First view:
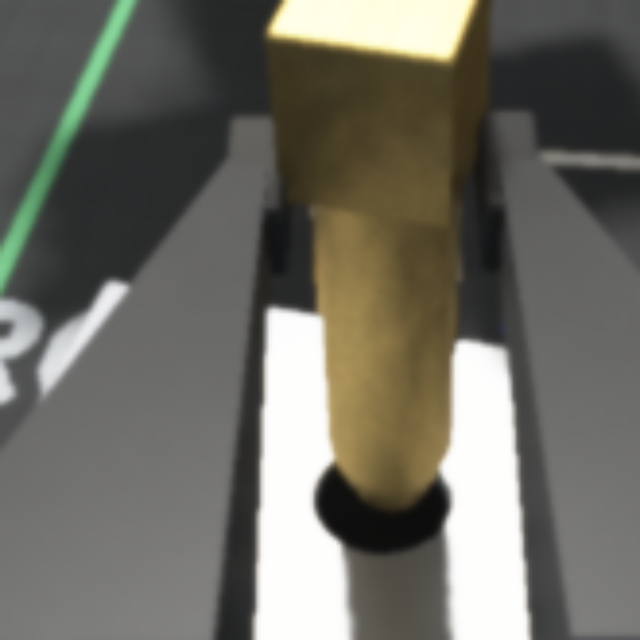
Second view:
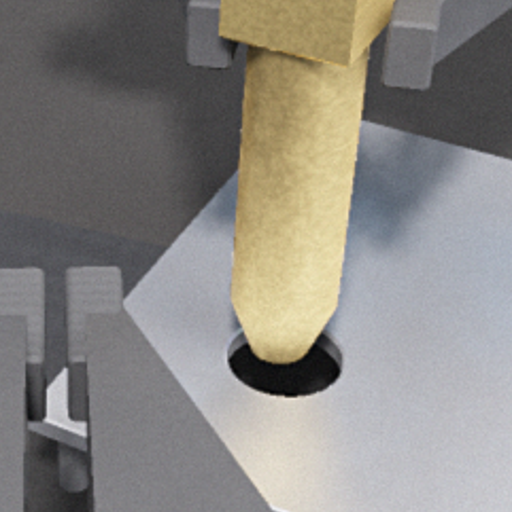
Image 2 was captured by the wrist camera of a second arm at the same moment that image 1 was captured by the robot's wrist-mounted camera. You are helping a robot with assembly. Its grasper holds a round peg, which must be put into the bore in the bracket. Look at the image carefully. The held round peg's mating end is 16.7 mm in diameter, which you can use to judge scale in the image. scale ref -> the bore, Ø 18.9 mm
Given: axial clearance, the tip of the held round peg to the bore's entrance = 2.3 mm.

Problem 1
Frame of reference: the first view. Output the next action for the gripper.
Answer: Move the round peg 1 mm to the left. Then guide it straight in.
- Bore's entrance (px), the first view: [382, 496]
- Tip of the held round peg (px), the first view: [391, 483]
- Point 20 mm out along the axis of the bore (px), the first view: [379, 395]
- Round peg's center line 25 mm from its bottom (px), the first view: [389, 357]
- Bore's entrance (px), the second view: [285, 356]
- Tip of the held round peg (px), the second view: [278, 345]
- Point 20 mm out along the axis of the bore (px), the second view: [295, 258]
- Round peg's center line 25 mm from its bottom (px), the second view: [291, 217]
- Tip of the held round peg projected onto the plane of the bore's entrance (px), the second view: [277, 356]
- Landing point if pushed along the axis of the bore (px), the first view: [391, 494]
